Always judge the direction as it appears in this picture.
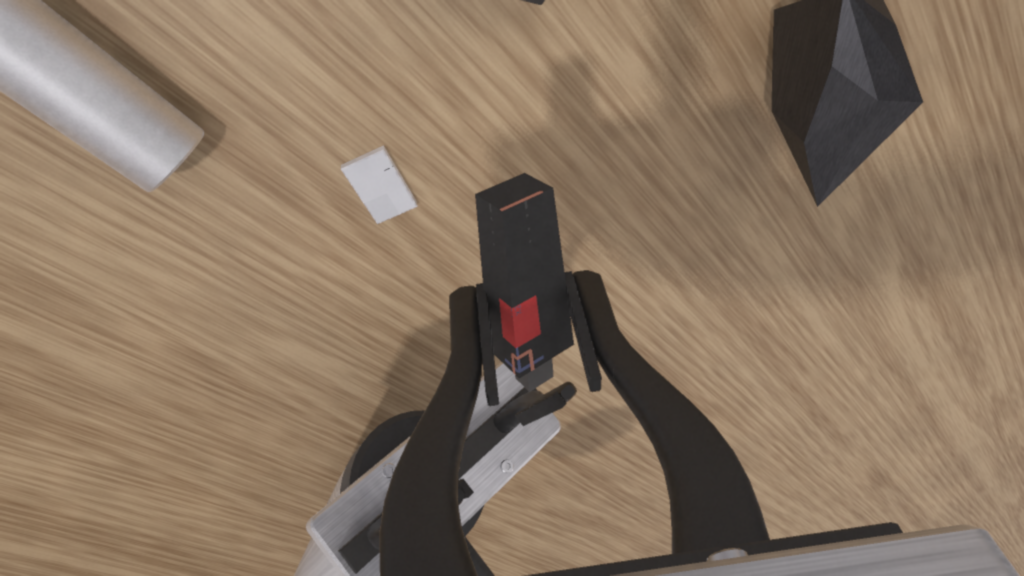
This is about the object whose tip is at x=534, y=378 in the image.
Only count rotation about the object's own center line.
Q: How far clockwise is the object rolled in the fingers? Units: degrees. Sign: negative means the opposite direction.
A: -30
